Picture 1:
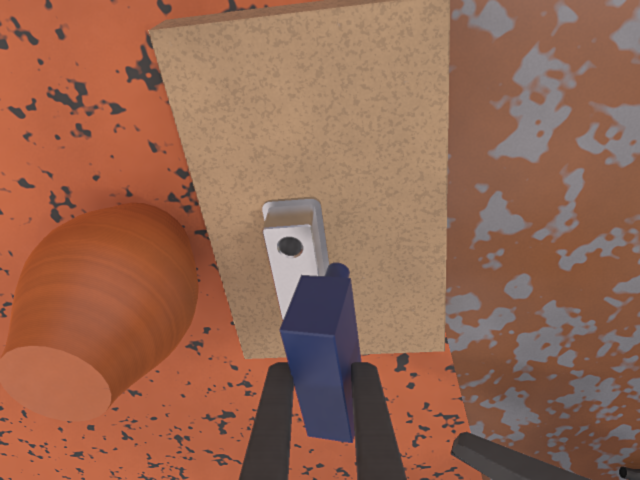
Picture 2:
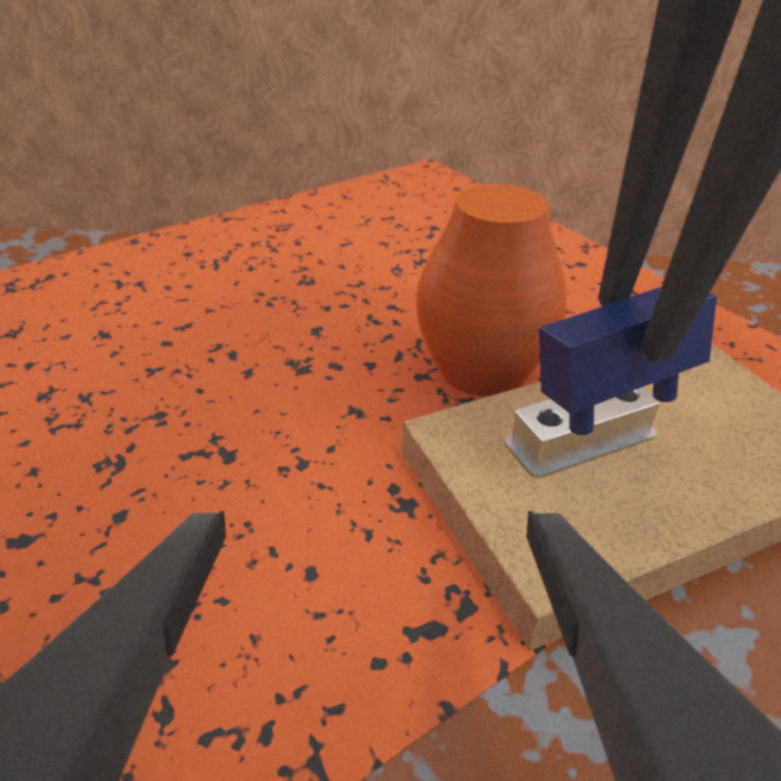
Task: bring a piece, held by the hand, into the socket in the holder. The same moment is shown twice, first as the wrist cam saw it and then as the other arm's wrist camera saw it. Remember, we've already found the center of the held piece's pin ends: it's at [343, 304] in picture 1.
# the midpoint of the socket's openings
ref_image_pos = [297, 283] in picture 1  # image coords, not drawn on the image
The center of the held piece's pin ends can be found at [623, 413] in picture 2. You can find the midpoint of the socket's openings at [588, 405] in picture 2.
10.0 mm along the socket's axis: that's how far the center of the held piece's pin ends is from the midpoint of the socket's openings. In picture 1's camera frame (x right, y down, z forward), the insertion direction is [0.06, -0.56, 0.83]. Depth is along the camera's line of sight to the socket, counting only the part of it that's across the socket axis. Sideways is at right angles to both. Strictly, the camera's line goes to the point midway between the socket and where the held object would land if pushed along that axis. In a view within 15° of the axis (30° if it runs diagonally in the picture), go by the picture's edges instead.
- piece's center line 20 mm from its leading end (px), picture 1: [329, 354]
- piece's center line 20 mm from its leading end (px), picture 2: [626, 353]
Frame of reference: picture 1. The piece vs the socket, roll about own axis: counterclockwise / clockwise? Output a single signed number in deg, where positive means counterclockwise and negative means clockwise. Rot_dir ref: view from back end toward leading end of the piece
0
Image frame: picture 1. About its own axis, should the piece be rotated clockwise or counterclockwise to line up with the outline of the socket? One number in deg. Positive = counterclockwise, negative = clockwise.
0
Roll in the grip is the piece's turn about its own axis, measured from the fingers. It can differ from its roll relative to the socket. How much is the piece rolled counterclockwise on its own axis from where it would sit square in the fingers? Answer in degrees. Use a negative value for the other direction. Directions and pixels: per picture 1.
8
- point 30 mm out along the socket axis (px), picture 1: [285, 349]
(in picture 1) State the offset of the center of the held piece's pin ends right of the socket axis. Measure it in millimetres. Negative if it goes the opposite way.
15.9
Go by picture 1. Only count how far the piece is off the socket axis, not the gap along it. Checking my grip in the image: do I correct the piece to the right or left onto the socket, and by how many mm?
Left, 15.9 mm
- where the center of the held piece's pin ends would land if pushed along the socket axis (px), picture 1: [344, 284]
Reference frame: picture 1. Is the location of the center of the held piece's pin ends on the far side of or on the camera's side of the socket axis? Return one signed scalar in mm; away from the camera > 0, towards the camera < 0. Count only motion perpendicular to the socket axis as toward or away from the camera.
-1.7
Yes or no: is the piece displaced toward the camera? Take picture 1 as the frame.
Yes
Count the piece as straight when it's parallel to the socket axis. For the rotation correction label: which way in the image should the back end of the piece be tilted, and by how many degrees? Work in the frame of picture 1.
Right, 9°
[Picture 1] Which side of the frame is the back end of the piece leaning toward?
Left
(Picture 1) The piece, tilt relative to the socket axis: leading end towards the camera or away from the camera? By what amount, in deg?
towards, 6°
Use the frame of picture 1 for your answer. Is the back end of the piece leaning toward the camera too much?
No
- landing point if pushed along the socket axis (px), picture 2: [616, 438]
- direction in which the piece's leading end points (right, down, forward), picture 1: [0.23, -0.62, 0.75]
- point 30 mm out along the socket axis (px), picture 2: [608, 326]
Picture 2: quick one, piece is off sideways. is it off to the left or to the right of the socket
to the right
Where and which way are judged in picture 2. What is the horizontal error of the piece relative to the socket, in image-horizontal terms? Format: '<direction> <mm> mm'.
right 10.4 mm
